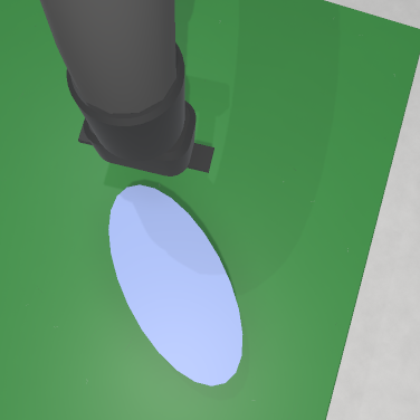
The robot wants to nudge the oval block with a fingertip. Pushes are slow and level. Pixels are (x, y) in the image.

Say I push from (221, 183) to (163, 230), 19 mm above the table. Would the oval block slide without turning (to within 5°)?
No
